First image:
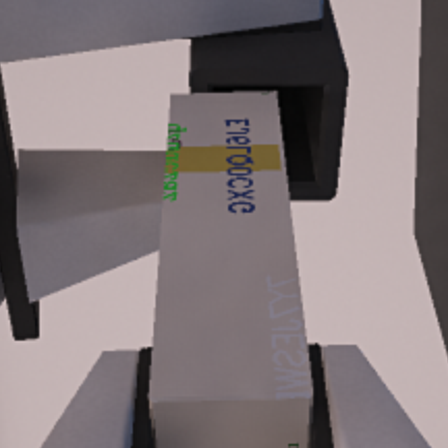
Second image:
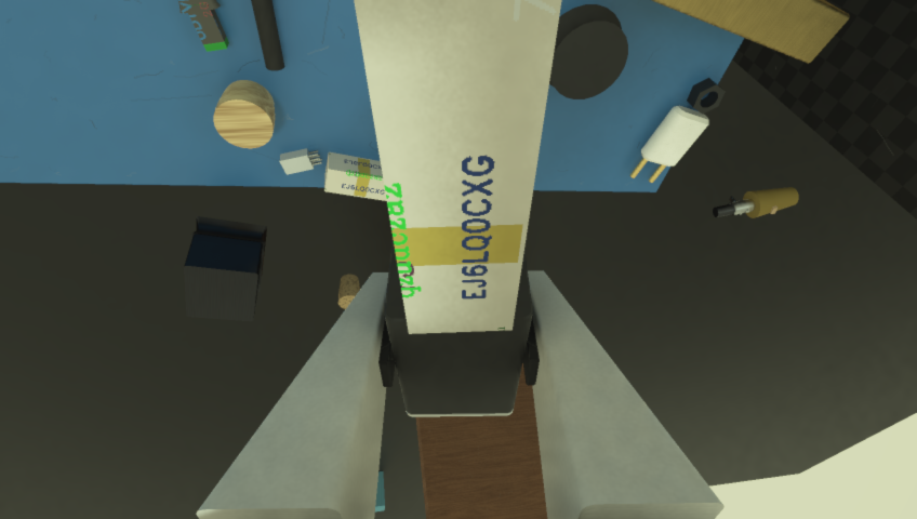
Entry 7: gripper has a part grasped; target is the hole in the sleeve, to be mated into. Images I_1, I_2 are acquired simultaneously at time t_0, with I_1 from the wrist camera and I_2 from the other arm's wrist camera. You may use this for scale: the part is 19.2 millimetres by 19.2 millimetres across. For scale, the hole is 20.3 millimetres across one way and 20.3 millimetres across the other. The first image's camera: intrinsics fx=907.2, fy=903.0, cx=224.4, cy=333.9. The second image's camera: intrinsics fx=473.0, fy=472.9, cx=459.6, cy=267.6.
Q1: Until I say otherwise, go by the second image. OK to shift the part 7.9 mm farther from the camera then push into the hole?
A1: Yes. It's already straight, so go ahead.

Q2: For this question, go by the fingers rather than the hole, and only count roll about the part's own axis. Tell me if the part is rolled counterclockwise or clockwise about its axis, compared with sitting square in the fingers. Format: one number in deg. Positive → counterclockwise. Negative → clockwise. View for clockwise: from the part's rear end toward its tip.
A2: 0.0

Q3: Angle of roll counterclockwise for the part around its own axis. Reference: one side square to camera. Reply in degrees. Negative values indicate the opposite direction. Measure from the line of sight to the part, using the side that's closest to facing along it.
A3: 1.7
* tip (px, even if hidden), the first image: (224, 138)
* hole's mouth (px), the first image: (266, 138)
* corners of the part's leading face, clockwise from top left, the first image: (173, 95), (274, 92), (272, 179), (178, 181)
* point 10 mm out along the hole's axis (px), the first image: (269, 165)
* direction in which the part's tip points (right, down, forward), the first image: [-0.01, -0.66, 0.75]
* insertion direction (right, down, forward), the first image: [-0.01, -0.66, 0.75]
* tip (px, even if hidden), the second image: (458, 291)
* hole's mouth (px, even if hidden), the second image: (458, 262)
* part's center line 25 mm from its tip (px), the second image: (457, 197)
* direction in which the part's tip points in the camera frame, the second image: [0.00, 0.64, 0.77]
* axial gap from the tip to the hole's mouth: 0.1 mm
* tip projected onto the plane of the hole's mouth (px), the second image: (458, 292)
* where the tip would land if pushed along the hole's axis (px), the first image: (224, 138)
